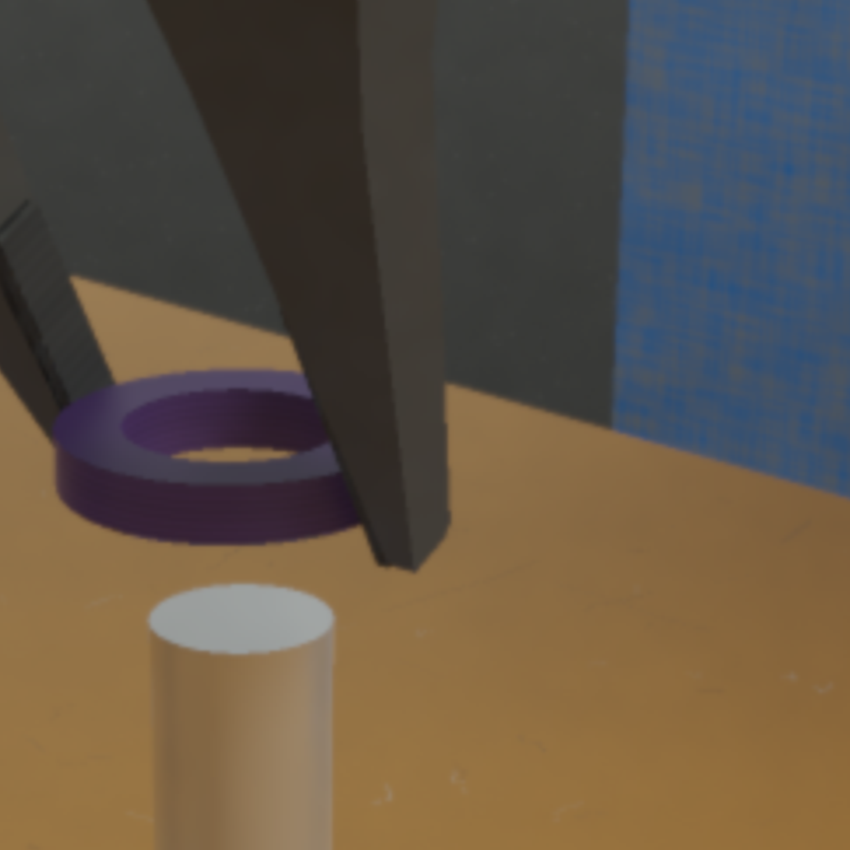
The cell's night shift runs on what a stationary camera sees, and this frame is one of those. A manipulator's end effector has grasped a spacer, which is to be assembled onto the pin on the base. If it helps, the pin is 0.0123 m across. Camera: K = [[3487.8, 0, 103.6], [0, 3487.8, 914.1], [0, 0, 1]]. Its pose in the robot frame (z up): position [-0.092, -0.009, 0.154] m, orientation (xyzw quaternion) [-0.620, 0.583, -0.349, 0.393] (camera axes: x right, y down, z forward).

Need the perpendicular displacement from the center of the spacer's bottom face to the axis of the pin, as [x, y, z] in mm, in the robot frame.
[1.1, -0.4, 0.0]

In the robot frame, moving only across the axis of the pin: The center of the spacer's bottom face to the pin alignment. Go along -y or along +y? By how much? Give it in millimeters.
0.4 mm -y

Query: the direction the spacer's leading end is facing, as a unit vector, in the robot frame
[0.00, 0.00, -1.00]

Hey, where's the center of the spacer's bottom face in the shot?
(233,484)

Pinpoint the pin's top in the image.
(241,618)

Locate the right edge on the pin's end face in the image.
(333,617)

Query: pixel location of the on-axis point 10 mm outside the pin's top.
(240,475)

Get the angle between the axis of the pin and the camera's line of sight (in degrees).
68

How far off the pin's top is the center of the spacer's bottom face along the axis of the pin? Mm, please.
9.7 mm

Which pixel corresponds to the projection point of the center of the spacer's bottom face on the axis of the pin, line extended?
(240,479)

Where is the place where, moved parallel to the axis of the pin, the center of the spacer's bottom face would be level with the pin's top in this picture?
(234,624)
